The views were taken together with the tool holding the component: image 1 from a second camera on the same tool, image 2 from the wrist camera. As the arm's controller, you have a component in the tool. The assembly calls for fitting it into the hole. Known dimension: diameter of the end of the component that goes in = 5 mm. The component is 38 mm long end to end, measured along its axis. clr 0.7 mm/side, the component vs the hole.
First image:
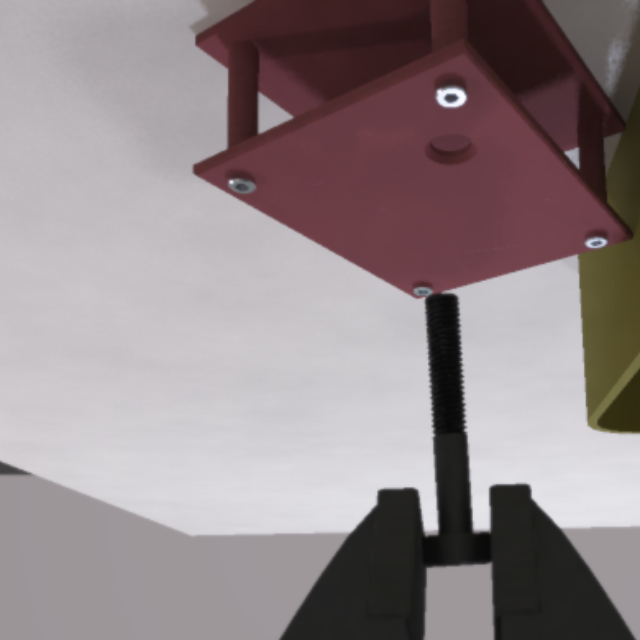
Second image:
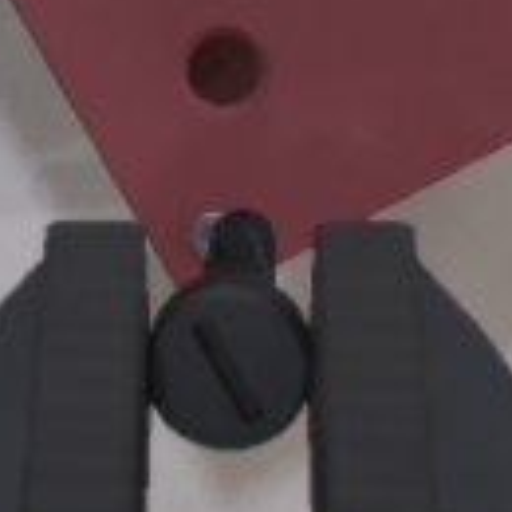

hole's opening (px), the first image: [450, 150]
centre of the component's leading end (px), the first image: [441, 298]
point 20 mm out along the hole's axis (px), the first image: [454, 271]
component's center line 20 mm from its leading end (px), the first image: [450, 438]
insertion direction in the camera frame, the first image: [-0.03, -0.99, 0.15]
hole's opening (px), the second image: [222, 73]
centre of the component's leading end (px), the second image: [243, 239]
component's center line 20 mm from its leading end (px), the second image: [236, 300]
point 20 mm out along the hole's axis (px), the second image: [221, 117]
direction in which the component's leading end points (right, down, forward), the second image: [0.04, -0.19, 0.98]
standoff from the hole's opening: 27 mm
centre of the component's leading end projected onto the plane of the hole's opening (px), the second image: [241, 160]
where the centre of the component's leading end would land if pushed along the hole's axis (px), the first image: [436, 119]
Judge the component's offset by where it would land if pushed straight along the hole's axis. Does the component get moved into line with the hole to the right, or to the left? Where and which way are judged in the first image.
right
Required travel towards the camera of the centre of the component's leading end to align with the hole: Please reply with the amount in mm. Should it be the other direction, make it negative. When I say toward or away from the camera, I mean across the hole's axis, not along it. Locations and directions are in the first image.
-8
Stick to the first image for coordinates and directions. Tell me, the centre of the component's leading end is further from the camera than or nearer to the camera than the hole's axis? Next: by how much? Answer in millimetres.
nearer, 8 mm
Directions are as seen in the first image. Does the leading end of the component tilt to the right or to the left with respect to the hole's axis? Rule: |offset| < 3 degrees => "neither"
neither
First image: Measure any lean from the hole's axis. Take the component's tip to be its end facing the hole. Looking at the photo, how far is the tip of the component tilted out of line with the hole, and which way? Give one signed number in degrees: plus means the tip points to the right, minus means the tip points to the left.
-2°
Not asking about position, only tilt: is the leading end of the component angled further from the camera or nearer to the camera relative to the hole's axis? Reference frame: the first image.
nearer
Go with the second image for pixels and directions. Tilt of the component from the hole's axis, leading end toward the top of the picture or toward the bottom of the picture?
down
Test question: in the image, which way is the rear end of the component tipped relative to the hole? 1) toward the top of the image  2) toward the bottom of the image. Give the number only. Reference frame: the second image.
1
